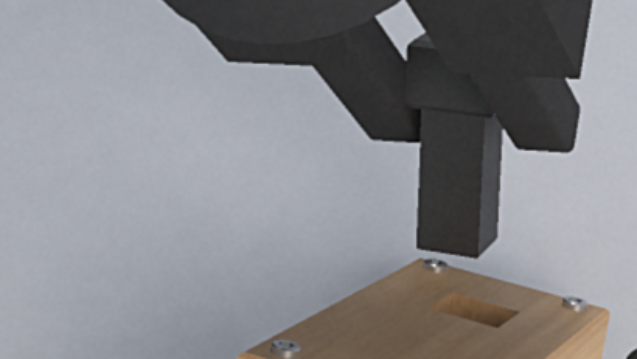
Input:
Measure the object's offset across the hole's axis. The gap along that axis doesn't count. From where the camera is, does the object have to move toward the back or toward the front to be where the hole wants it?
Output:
front
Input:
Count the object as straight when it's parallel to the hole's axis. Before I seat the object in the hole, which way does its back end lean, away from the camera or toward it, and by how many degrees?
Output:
Toward the camera, by 5 degrees.
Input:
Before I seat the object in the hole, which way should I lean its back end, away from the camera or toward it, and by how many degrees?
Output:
Away from the camera, by 5 degrees.
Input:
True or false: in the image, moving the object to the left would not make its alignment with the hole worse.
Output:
False
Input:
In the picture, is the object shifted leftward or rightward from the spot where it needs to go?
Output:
It's shifted leftward.
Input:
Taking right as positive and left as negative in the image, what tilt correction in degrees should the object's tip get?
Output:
-7°
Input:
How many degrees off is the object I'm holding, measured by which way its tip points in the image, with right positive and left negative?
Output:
7°
